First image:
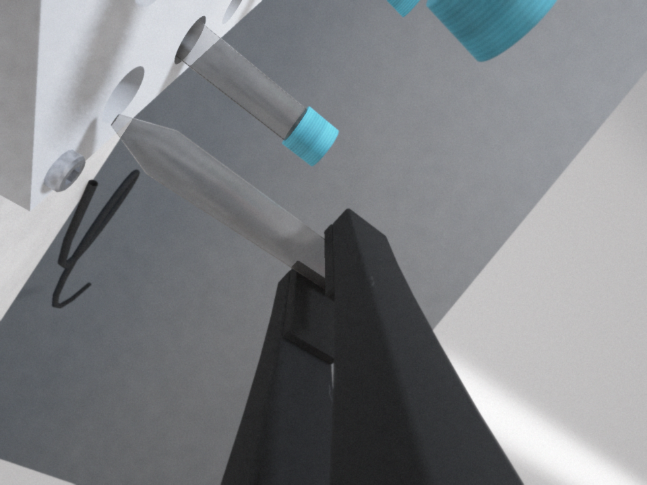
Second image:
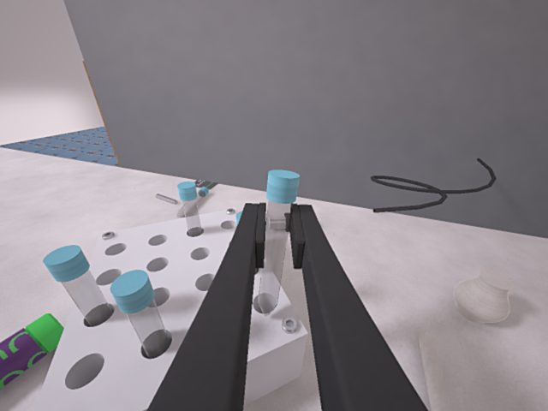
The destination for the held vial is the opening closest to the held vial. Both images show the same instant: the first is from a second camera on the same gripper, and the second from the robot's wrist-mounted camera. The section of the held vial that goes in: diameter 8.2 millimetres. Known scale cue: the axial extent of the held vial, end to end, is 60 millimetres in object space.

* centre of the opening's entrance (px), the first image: (124, 95)
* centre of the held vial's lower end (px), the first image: (115, 119)
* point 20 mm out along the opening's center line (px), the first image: (232, 171)
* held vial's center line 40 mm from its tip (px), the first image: (316, 258)
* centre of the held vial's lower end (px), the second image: (266, 314)
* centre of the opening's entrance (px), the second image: (264, 302)
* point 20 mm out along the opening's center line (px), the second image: (264, 271)
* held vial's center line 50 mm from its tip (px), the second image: (280, 204)
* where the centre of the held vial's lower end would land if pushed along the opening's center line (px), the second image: (266, 317)
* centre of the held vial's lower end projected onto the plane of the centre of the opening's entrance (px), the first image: (98, 108)
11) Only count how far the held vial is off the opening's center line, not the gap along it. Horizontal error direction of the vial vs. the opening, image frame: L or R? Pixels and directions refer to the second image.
R
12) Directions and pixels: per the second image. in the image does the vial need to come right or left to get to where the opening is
left
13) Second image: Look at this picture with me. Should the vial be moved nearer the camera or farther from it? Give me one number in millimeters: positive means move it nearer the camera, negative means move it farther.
-7.1 mm
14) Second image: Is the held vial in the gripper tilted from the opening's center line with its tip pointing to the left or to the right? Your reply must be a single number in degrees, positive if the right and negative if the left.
-4.6
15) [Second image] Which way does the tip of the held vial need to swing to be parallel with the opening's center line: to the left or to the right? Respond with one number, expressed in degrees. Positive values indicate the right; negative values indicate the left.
4.6
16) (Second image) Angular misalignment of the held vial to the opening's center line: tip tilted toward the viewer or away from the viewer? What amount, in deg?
toward, 7.5°
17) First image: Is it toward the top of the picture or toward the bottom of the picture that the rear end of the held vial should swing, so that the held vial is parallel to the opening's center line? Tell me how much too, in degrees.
up, 0.9°
